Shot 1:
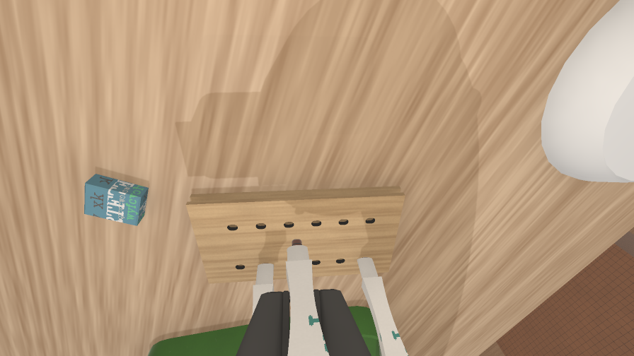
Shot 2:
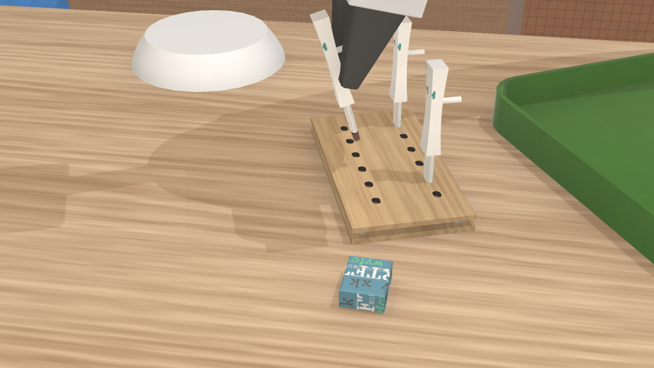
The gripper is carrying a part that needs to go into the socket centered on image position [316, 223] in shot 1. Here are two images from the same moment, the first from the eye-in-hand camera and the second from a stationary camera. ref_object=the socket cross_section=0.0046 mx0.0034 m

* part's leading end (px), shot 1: (296, 242)
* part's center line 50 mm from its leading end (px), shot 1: (306, 342)
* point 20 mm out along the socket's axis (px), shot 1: (320, 256)
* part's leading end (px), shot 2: (356, 139)
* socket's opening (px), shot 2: (355, 154)
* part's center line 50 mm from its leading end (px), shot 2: (324, 32)
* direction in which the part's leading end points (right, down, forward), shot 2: [0.27, 0.80, 0.54]
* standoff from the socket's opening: 13.1 mm
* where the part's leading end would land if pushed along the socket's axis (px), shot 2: (356, 165)
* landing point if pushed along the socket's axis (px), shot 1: (295, 221)
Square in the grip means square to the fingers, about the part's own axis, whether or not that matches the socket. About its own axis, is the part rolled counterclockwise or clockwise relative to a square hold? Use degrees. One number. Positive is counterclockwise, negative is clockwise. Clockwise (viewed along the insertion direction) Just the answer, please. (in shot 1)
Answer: 1
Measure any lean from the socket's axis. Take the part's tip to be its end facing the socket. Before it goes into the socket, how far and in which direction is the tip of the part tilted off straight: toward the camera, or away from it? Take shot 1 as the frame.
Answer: 16° away from the camera
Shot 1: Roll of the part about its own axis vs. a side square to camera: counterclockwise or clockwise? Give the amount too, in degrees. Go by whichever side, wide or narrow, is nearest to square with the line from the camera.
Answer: Hard to tell from this view: probably between 22° clockwise and 13° counterclockwise. A closer look or another angle would help.
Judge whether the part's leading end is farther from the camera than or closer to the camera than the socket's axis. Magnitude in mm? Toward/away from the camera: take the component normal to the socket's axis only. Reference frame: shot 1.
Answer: closer, 2.4 mm
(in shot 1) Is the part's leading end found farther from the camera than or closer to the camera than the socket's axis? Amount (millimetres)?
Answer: closer, 2.4 mm
